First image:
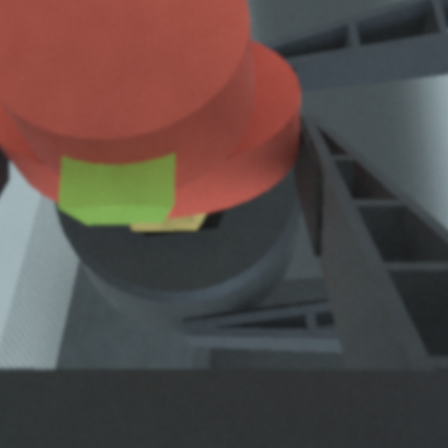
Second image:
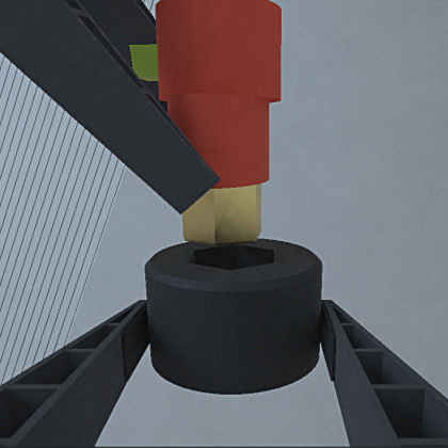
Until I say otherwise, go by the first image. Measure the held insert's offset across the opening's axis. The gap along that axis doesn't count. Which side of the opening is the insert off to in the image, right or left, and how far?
Left, 2 mm

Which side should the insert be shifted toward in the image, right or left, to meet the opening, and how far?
Right, 2 mm

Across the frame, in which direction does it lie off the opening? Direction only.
left

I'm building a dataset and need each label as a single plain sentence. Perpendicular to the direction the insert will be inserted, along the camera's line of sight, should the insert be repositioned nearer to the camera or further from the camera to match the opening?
It should be repositioned further from the camera.

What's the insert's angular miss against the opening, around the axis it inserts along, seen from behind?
6 degrees clockwise

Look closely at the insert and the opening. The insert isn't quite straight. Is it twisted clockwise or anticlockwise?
clockwise

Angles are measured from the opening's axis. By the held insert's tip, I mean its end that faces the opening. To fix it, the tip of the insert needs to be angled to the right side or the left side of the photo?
It needs to be angled to the left side.

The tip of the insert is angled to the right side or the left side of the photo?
It is angled to the right side.

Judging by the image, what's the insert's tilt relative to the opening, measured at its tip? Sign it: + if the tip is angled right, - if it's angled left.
3°
